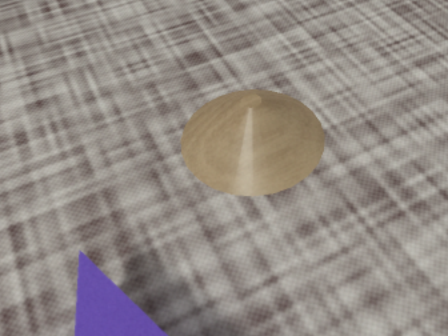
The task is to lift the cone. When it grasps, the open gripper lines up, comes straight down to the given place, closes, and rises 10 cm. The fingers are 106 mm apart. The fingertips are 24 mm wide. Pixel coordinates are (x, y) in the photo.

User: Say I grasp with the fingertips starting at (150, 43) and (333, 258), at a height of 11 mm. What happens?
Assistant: It slips out of the fingers as they lift.
